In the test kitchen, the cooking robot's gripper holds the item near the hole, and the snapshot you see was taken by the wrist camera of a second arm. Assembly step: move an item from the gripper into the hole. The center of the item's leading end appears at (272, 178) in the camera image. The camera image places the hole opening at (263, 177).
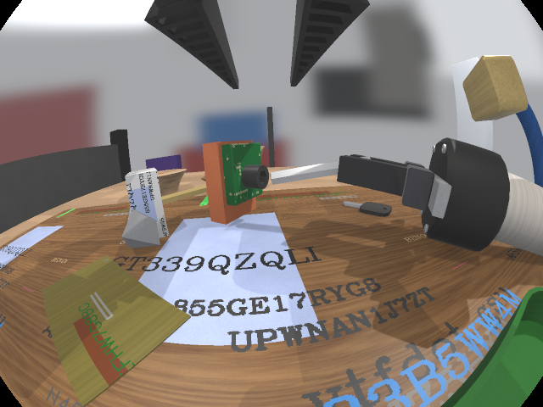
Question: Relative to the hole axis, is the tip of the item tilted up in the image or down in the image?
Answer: Down
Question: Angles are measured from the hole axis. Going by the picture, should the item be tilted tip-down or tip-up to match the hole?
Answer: tip-up
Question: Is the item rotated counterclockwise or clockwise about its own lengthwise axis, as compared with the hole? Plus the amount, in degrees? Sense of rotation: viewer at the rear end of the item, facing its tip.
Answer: Hard to tell from this view: somewhere between 18 degrees clockwise and 15 degrees counterclockwise. I'd look again from closer, or from another side.
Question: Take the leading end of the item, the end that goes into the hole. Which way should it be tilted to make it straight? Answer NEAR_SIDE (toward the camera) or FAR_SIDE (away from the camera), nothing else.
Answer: FAR_SIDE
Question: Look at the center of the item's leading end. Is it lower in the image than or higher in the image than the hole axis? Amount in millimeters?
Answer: 0 mm
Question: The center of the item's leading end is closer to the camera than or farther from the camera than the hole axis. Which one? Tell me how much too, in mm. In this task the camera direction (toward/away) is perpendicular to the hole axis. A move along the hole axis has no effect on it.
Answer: Closer, 1 mm
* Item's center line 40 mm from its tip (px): (329, 168)
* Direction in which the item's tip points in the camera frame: [-0.94, 0.13, 0.33]
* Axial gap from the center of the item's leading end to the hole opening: 8 mm
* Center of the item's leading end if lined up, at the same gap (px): (272, 177)
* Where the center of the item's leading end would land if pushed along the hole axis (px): (262, 177)
